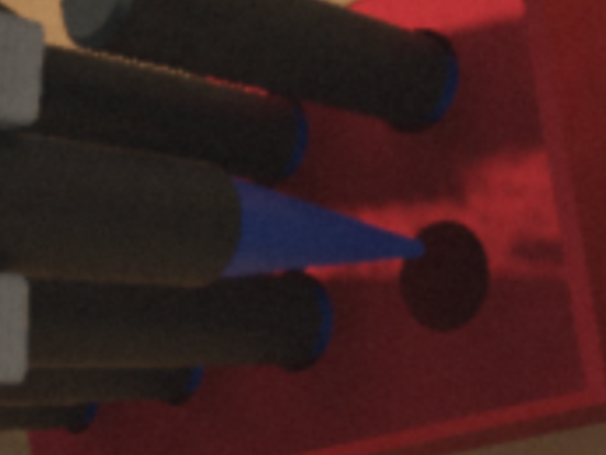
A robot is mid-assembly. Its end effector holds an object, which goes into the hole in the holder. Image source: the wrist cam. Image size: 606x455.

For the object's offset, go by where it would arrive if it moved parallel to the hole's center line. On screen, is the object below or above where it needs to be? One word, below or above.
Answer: above
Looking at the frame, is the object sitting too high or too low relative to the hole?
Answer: Too high
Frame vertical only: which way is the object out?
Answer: Toward the top
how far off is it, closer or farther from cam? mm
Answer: closer, 1.4 mm
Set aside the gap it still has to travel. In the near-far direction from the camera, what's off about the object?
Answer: It's too near the camera.
